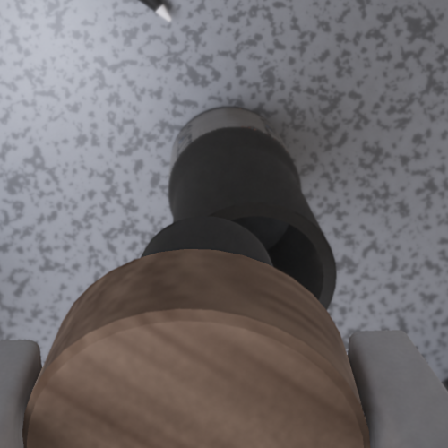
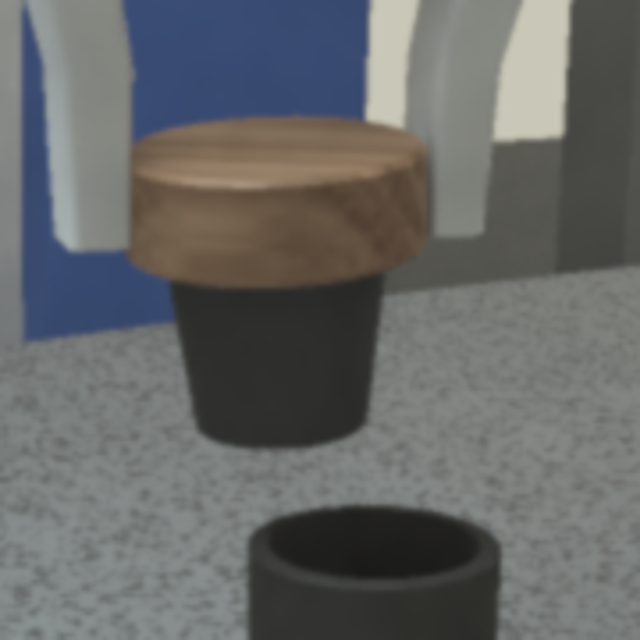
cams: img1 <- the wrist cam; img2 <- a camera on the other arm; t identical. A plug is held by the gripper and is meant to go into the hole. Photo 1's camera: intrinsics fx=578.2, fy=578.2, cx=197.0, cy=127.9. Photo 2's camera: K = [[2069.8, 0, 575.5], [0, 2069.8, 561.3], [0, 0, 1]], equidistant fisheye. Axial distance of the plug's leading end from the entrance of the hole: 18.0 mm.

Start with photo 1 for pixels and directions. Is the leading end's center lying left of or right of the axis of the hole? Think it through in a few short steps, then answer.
Leading end at [205, 276], hole at [253, 281]
Gap along the axis ≈ 18.0 mm
Pushed straight in, it lands at [203, 237]
Its miss has a component of 43.6 px left
Scale that way ≈ 4.18 px/mm
Offset = 43.6 / 4.18 = 10.4 mm
=> left

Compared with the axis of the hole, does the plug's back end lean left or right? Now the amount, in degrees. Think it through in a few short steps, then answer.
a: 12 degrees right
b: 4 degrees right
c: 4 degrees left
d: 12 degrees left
Leading end at [205, 276]
30 mm back along its center line: [198, 382]
If it were straight, that would be at [211, 373]
The difference has a component of 14.3 px left
At about 6.36 px/mm, that's 14.3 / 6.36 = 2.2 mm
Its back end leans asin(2.2 / 30) = 4° that way, so its leading end points right
=> c

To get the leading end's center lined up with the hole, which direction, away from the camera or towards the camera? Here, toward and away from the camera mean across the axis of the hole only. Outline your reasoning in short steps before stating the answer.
Photo 1: leading end at [205, 276], hole at [253, 281]
Photo 2: leading end at [281, 419], hole at [374, 543]
Let g be the gap along the axis, d the offset away from photo 1's camera, and s the offset to the right in photo 1
s ≈ -10.4 mm
In photo 1 it looks -2.9 mm out along the axis: 0.51 g + 0.86 d + 0.06 s = -2.9
In photo 2 it looks 19.3 mm out along the axis: 0.95 g - 0.29 d + 0.15 s = 19.3
Solving: g = 17.9 mm, d = -13.3 mm
=> away

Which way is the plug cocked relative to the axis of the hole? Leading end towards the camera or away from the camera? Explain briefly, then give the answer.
If it were straight, the plug would be seen about 30° from end-on
It's seen about 33° from end-on
Its back end leans 33 - 30 = 3° away from the camera, so its leading end points towards the camera
=> towards

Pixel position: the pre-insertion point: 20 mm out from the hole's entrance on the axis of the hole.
[264, 330]

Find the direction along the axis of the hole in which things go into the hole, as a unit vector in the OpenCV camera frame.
[-0.02, -0.26, 0.96]

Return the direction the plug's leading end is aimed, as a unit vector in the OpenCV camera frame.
[0.05, -0.32, 0.95]

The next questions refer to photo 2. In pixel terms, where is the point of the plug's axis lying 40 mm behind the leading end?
[274, 175]

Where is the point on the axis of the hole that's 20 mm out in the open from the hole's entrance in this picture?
[377, 422]

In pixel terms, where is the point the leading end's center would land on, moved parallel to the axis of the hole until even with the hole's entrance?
[280, 526]
